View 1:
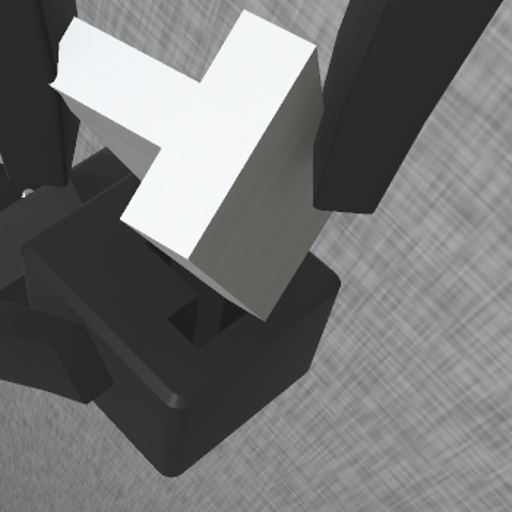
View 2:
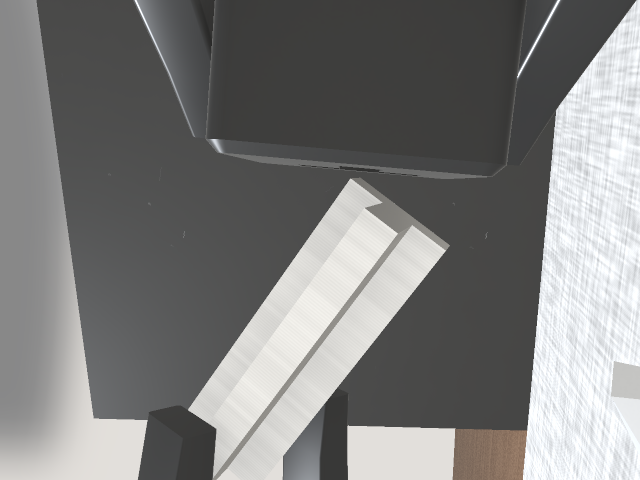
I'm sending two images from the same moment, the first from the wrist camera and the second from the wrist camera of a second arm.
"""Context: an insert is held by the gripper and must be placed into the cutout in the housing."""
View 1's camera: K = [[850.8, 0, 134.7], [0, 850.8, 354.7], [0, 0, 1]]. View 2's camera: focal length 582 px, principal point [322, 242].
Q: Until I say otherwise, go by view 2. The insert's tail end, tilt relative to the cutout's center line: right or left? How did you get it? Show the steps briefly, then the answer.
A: Tip at [393, 215]
50 mm back along its center line: [278, 370]
If it were straight, that would be at [372, 422]
The difference has a component of 100.6 px left
At about 4.02 px/mm, that's 100.6 / 4.02 = 25.0 mm
Its tail end leans asin(25.0 / 50) = 30° that way, so its tip points right
Answer: Left
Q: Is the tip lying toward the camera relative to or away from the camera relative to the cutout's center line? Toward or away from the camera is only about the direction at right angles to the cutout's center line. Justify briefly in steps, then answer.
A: View 2: tip at [393, 215], cutout at [359, 169]
View 1: tip at [243, 232], cutout at [201, 272]
Let g be the gap along the axis, d the offset away from view 2's camera, and s the offset to the right in view 2
s ≈ 8.8 mm
In view 2 it looks 9.8 mm out along the axis: 1.0 g + 0.02 d = 9.8
In view 1 it looks 7.9 mm across the axis (right is positive): 0.78 d + 0.62 s = 7.9
Solving: g = 9.7 mm, d = 3.1 mm
Answer: Away
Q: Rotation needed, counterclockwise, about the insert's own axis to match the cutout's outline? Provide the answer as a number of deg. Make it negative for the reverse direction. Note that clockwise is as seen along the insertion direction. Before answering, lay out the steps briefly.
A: Across its tip, its midline runs from [345, 178] to [443, 253]
Matched to the cutout, that would run from [343, 180] to [444, 250]
So it's rolled about 14° counterclockwise
Answer: -14
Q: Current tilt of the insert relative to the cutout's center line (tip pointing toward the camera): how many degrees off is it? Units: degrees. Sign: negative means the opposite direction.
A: 10
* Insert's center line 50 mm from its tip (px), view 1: [202, 174]
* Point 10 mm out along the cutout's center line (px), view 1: [205, 244]
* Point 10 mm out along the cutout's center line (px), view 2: [355, 213]
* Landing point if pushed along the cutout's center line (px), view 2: [398, 173]
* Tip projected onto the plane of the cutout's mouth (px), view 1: [238, 259]
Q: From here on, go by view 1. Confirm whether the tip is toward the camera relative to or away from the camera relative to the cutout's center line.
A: Away
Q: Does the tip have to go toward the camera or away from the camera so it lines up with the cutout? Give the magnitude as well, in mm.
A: Toward, 5.2 mm
